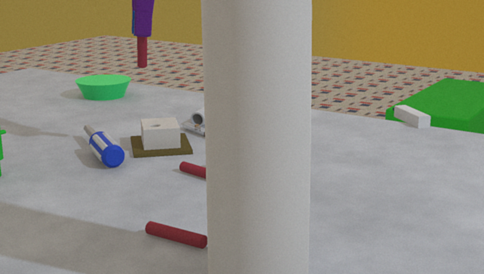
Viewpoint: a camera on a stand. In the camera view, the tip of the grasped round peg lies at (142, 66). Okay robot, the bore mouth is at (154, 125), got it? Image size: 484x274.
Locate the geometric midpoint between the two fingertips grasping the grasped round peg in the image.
(141, 35)
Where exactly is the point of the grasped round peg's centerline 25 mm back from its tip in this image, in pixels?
(142, 42)
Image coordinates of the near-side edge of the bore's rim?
(154, 126)
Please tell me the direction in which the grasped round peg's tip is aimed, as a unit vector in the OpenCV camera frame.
[-0.08, 0.82, 0.57]
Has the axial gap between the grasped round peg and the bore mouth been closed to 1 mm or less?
No
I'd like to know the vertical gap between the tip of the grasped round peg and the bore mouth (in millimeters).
59 mm
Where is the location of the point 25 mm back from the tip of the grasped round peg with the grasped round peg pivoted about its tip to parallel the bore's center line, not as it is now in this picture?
(141, 39)
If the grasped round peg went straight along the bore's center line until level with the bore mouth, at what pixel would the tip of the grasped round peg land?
(145, 127)
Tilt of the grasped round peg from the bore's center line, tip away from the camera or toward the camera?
Away
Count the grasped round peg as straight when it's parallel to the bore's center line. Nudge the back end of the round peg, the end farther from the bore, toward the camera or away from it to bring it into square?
Away from it
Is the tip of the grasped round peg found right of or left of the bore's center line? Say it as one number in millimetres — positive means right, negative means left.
-9
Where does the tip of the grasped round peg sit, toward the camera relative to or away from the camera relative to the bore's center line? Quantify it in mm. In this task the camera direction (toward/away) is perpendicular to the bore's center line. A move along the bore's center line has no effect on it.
Can't tell exactly from this view: somewhere between 13 mm toward and 2 mm away. I'd look again from closer, or from another side.
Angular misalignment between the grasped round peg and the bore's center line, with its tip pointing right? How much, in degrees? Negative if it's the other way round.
-2.0
